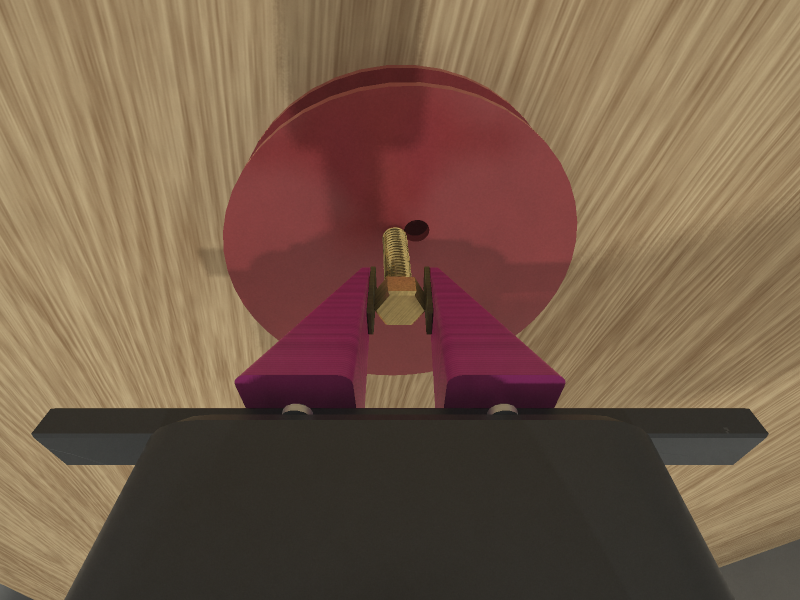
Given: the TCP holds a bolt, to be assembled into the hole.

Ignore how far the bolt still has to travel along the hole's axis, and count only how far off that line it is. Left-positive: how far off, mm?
7.3 mm
